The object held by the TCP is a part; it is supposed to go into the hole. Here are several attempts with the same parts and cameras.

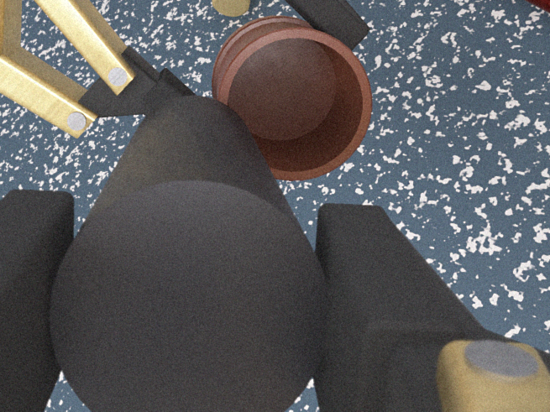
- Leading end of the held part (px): [192, 157]
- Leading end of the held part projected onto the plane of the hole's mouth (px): [193, 156]
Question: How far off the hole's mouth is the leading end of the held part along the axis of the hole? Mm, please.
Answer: Hard to tell when looking along the axis: roughly 0 to 13 mm. A side view would settle it.

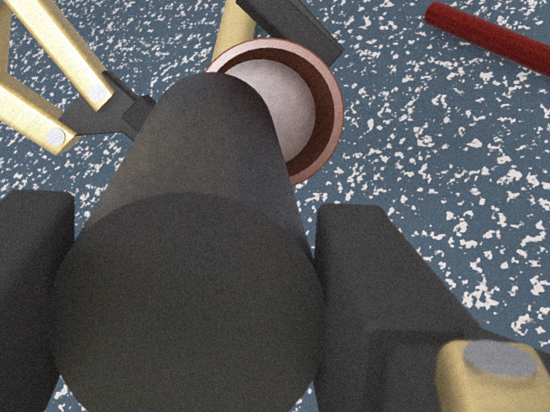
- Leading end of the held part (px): [211, 134]
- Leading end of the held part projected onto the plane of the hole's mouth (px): [211, 133]
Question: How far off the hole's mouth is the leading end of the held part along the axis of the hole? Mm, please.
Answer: Hard to tell when looking along the axis: roughly 0 to 15 mm. A side view would settle it.

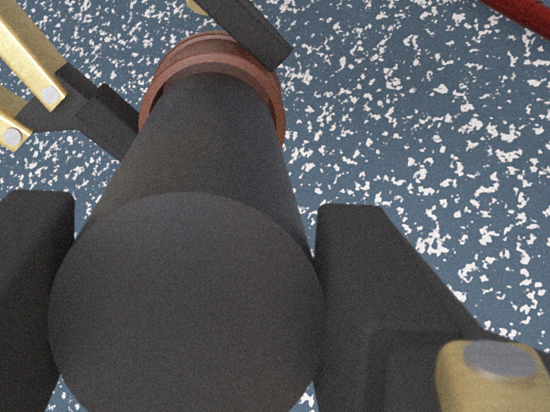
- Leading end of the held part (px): [211, 134]
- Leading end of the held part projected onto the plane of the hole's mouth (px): [212, 125]
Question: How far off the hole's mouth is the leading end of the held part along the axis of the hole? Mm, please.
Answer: Hard to tell when looking along the axis: roughly 4 to 22 mm. A side view would settle it.

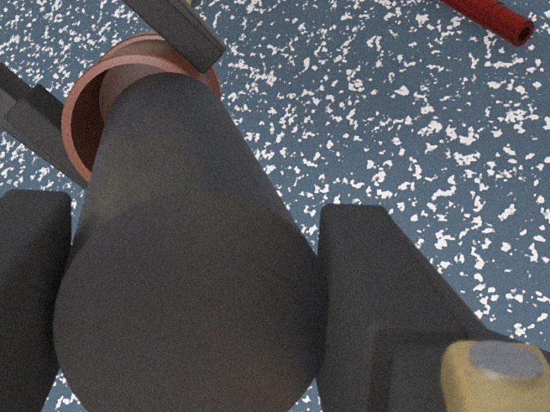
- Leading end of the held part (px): [168, 134]
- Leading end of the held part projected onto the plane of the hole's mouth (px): [170, 129]
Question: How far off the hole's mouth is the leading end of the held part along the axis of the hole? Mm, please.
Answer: Hard to tell when looking along the axis: roughly 1 to 18 mm. A side view would settle it.
